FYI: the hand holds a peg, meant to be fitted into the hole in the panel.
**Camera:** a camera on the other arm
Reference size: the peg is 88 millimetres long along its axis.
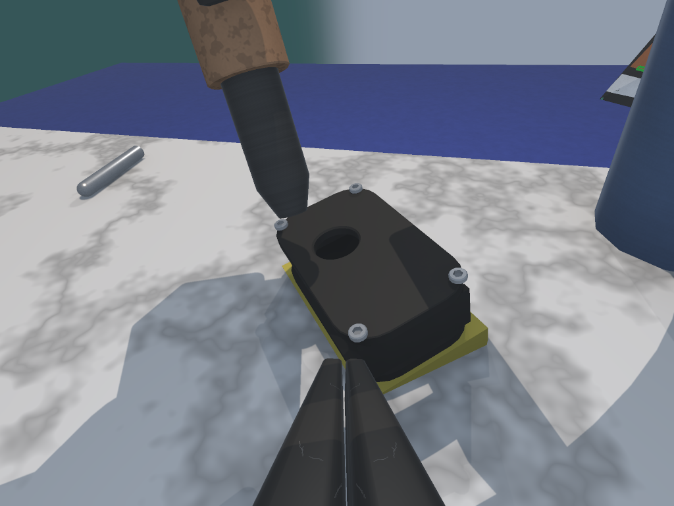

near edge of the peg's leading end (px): (293, 215)
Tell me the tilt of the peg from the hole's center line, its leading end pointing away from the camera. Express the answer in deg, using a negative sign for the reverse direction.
-24
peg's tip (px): (293, 213)
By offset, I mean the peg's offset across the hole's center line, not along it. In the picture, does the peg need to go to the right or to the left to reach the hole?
It needs to go to the right.
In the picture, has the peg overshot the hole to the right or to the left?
It has overshot to the left.
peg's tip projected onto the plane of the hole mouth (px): (313, 266)
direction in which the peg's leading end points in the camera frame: [0.27, 0.92, 0.28]
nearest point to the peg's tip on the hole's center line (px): (319, 189)
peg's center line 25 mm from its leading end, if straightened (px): (270, 153)
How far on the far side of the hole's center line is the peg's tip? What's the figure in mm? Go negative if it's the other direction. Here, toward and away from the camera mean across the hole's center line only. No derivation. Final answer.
-10.4
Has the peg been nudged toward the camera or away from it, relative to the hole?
Toward it
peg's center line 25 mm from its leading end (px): (271, 145)
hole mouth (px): (335, 242)
